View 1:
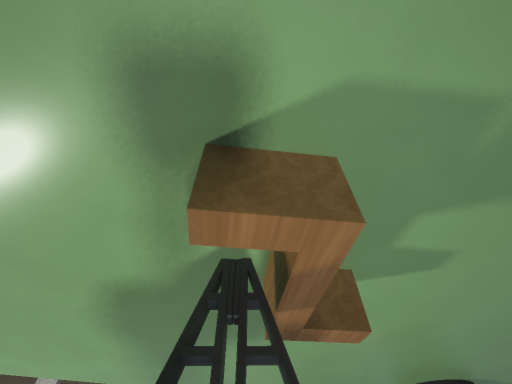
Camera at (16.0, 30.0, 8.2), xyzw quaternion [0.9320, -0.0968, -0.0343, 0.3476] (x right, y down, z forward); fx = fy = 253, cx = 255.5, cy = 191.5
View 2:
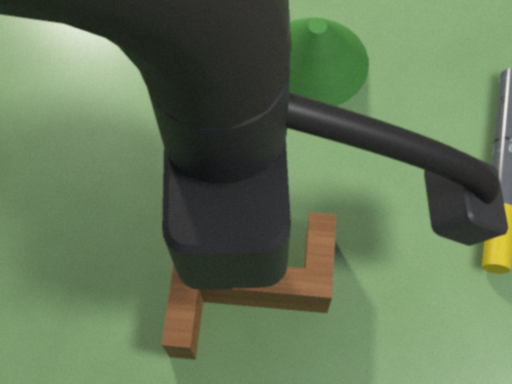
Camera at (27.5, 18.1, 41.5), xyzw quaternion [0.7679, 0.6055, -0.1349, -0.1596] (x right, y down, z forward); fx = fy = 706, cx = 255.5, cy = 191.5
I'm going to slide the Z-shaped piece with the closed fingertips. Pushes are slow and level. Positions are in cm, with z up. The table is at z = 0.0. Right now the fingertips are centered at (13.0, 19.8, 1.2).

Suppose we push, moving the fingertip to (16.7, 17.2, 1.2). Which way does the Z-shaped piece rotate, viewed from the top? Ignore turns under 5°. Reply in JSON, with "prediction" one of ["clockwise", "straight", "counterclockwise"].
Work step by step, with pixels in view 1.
The push goes from (236, 263) to (317, 282).
In view 1, it goes mostly right.
The center of mass is at (295, 261). Projected to the push's height, it's at (294, 252).
The push's line passes below the center of mass.
Pushing right, below the center of mass, turns it counterclockwise.
Answer: {"prediction": "counterclockwise"}

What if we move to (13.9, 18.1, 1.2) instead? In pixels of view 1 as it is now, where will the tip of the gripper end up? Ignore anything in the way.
(262, 279)

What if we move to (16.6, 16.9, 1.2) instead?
(315, 285)

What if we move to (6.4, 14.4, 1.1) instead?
(160, 320)

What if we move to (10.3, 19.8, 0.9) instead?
(185, 263)

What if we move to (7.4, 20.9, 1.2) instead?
(120, 264)

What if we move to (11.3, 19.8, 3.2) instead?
(196, 308)
